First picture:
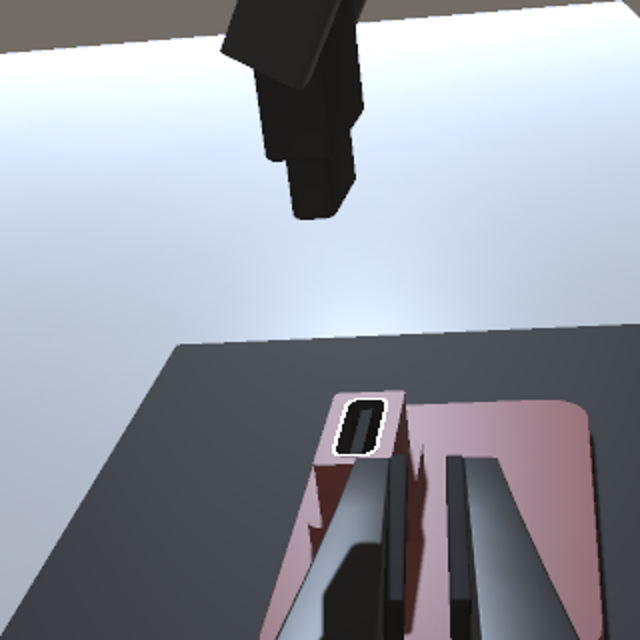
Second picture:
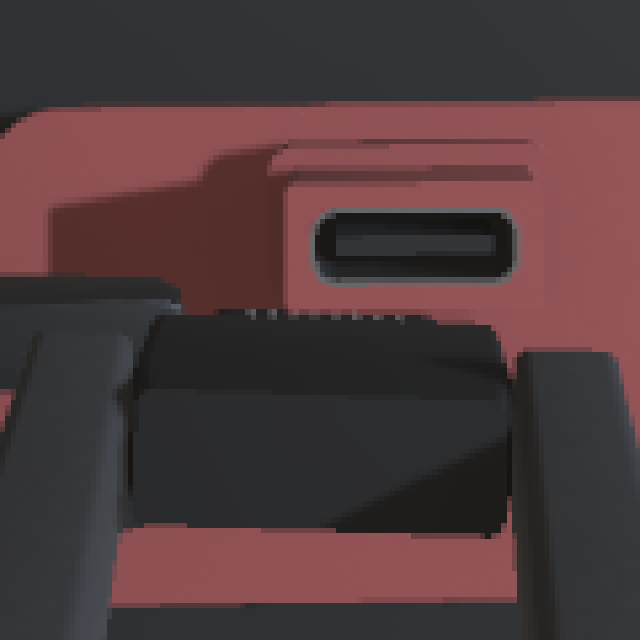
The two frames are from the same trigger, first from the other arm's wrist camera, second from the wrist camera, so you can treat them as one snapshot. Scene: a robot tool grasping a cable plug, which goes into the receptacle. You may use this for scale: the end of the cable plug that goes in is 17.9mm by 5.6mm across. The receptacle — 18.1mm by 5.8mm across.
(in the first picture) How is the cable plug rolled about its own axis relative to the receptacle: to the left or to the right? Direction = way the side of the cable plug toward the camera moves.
Left

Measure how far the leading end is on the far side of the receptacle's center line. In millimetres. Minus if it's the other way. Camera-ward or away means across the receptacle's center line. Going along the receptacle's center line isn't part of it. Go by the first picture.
-7.9

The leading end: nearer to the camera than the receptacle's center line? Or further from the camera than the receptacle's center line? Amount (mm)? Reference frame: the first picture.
7.9 mm nearer
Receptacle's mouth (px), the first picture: [361, 426]
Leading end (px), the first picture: [326, 198]
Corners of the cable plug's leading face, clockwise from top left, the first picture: [318, 179], [358, 177], [334, 219], [290, 221]
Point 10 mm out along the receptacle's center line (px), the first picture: [353, 365]
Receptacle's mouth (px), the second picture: [414, 246]
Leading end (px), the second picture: [324, 351]
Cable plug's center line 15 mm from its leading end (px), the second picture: [322, 405]
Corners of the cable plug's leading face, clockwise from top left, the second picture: [204, 307], [446, 315], [444, 395], [201, 387]
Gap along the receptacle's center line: 37.6 mm
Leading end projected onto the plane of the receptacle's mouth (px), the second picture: [327, 252]
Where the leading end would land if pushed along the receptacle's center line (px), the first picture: [357, 451]

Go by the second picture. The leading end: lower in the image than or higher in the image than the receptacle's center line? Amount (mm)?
0.5 mm lower

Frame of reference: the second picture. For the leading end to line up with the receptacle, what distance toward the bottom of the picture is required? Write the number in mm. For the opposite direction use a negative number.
-0.5

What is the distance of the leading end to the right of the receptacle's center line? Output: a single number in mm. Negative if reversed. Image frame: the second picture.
-7.9

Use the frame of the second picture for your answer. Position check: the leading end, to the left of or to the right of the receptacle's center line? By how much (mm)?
7.9 mm left
